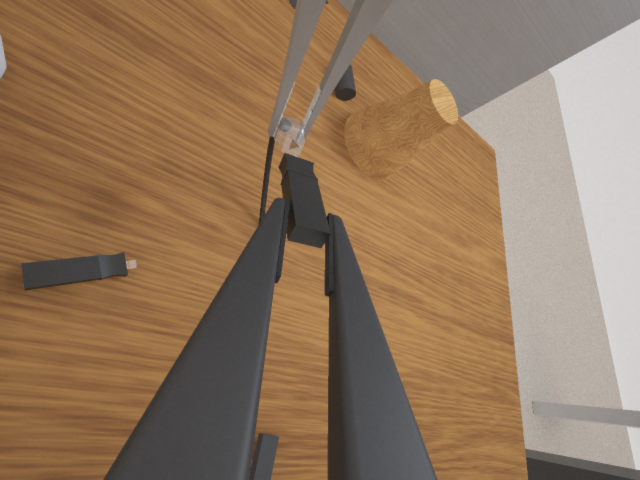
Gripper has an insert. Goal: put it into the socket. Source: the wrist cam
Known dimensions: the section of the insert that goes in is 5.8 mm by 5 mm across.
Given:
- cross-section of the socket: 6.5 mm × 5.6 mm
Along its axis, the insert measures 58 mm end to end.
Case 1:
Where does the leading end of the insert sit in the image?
[295, 158]
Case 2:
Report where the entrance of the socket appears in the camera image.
[293, 145]
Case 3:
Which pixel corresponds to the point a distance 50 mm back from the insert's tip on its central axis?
[306, 223]
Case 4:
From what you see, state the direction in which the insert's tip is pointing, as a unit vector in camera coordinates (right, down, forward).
[-0.14, -0.68, 0.71]
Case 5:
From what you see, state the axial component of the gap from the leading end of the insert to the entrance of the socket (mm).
27.8 mm
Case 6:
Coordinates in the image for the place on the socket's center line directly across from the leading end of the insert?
[304, 172]
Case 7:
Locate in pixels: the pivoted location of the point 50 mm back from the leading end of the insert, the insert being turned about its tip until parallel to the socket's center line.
[321, 224]
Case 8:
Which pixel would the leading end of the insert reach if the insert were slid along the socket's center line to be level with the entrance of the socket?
[284, 131]
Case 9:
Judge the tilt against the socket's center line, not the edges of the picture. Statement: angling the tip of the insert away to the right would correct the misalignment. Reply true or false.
false
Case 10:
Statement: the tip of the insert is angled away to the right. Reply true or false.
true
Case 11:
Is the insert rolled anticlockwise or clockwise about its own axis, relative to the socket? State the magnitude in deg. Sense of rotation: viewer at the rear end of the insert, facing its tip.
clockwise, 3.4 degrees
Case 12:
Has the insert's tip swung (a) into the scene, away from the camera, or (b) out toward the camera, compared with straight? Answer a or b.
a
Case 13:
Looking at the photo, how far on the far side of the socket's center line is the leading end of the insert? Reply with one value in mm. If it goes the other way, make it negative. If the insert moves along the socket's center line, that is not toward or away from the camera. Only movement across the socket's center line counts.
-10.2
